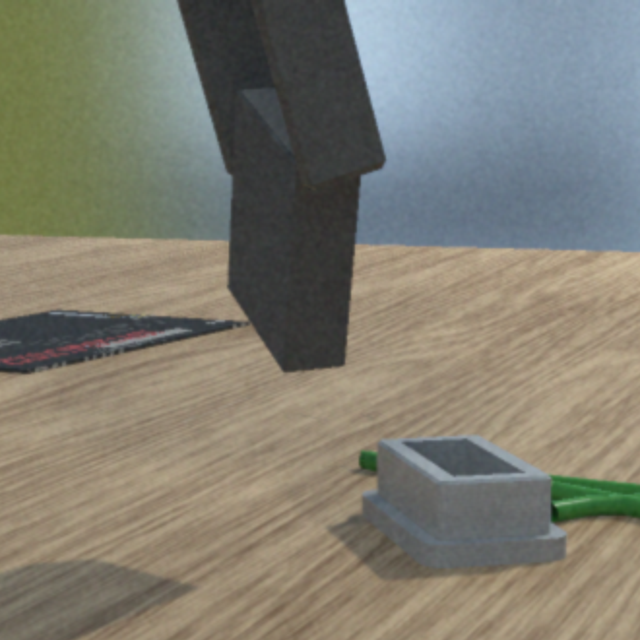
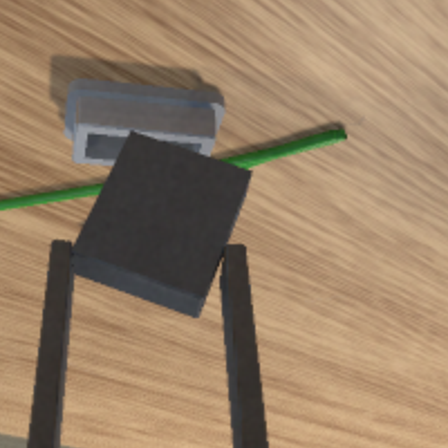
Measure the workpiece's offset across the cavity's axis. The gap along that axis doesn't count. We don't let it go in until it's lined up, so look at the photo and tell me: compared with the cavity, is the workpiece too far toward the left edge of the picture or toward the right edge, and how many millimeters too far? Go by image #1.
Toward the left edge, 22 mm
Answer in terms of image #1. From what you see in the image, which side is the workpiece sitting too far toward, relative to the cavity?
The left
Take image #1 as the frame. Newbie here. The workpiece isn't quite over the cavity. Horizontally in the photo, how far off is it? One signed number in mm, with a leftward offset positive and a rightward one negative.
+22 mm
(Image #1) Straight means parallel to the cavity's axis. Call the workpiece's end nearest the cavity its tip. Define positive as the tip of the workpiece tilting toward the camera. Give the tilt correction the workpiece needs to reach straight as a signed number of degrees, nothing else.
20
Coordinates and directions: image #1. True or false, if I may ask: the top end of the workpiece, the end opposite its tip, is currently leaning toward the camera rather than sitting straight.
True
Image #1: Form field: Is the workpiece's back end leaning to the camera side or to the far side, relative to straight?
The back end leans 20° to the camera side.
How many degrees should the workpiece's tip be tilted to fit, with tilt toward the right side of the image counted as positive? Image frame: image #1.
5°
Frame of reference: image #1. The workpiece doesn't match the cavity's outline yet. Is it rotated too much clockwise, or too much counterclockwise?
It's rotated too much counterclockwise.
